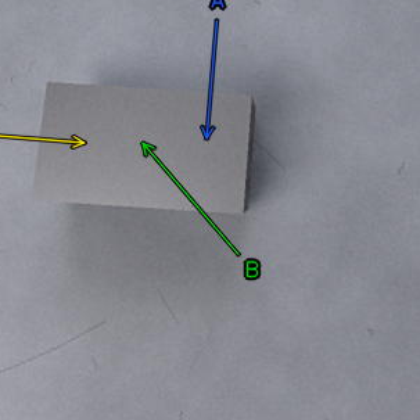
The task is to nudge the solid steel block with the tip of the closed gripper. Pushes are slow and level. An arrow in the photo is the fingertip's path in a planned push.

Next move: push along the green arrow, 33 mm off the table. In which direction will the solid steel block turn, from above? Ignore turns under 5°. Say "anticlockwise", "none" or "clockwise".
anticlockwise
